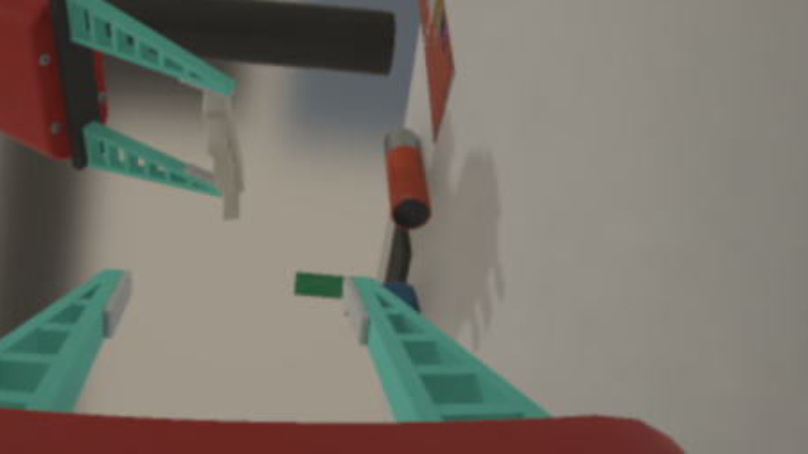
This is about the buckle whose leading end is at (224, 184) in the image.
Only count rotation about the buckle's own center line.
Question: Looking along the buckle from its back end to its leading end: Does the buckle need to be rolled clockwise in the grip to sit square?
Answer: no
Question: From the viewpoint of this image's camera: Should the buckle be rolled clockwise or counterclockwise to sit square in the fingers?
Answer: clockwise
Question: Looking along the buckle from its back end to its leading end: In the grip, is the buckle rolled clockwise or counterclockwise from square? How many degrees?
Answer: clockwise, 10°
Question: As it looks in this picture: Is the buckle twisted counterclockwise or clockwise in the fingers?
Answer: counterclockwise
